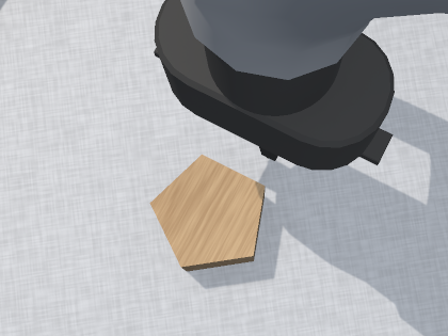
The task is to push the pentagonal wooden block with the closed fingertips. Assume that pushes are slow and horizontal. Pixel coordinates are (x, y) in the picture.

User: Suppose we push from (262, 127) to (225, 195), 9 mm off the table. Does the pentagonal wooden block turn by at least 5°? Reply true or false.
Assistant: false
